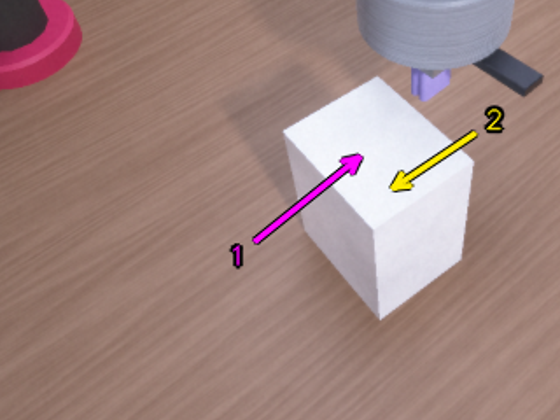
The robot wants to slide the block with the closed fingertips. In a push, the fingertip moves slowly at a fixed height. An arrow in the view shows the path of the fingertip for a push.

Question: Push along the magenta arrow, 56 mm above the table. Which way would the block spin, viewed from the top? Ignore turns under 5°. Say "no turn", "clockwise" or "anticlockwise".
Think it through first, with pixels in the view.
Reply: The push goes from (256, 240) to (358, 157).
In the view, it goes mostly right.
The center of mass is at (378, 200). Projected to the push's height, it's at (378, 190).
The push's line passes above the center of mass.
Pushing right, above the center of mass, turns it clockwise.
Answer: clockwise
